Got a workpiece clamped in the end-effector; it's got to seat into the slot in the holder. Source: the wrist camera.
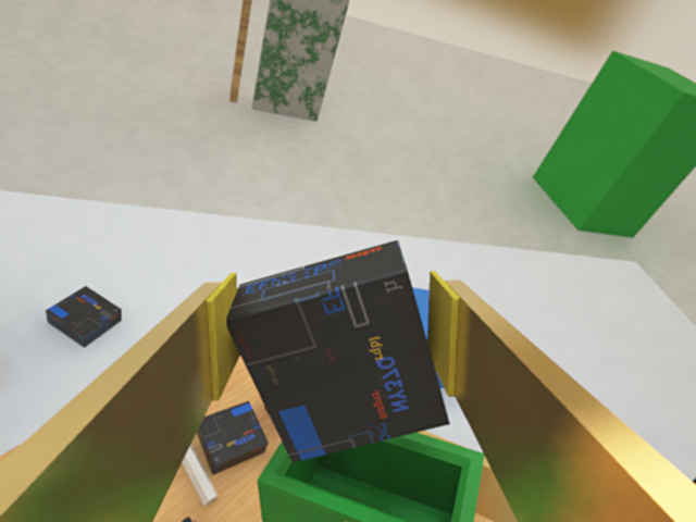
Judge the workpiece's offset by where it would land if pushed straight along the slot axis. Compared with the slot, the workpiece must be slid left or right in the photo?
Right
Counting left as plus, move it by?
-2 mm
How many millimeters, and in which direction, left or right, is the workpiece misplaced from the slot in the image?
2 mm, left
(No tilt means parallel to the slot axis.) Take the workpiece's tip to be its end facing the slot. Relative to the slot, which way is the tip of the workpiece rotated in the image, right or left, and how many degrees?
Right, 17 degrees
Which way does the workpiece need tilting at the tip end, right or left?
Left
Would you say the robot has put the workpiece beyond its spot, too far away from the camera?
Yes
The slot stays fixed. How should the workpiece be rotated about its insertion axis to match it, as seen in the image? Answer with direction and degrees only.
clockwise 24 degrees
